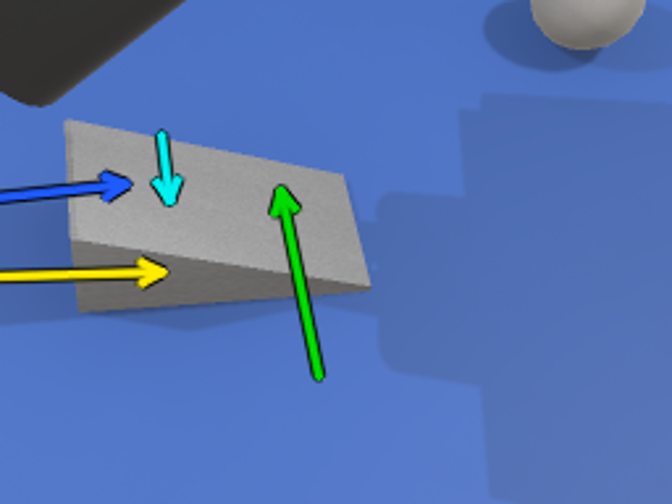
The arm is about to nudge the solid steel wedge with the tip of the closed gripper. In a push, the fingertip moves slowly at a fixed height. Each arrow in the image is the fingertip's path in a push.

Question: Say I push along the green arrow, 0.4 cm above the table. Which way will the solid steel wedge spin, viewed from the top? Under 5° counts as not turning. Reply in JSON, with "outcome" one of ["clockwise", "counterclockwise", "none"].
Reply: {"outcome": "counterclockwise"}

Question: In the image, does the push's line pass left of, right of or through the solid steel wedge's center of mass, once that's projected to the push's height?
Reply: Right of it

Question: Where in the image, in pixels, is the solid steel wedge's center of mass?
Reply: (176, 222)

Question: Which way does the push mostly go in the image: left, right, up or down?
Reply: up
